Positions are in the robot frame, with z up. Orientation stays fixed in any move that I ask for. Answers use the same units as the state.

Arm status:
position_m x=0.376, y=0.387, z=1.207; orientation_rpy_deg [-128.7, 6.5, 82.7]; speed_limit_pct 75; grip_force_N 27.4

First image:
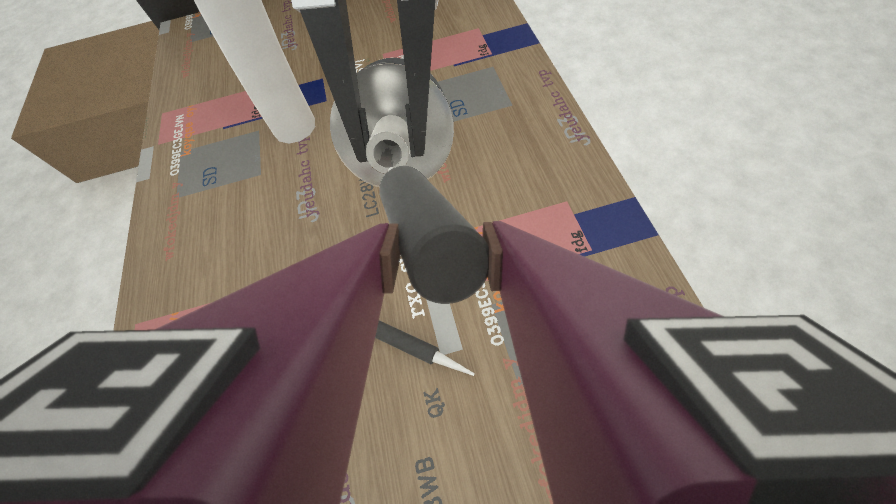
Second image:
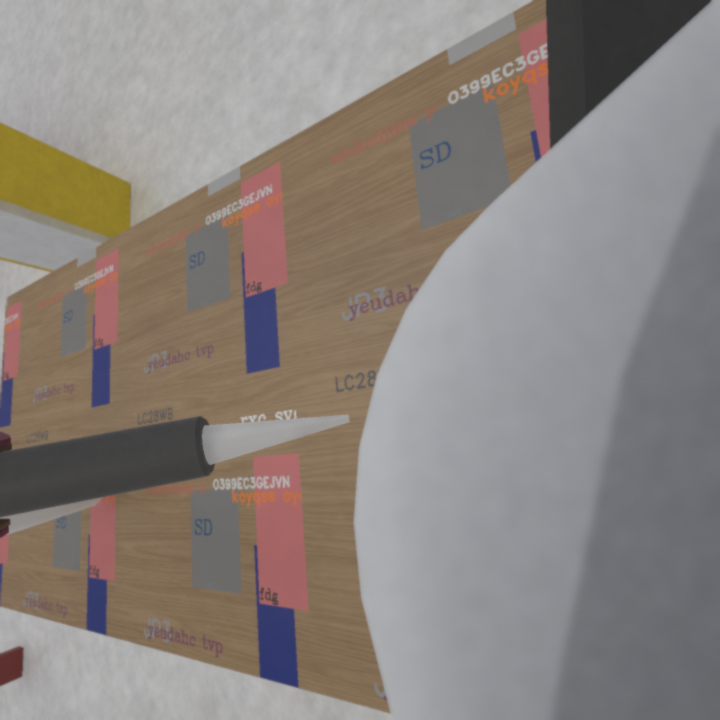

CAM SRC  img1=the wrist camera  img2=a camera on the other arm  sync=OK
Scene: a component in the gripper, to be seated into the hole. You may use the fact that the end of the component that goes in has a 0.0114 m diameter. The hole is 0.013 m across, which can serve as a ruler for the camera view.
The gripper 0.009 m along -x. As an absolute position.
x=0.367, y=0.387, z=1.207
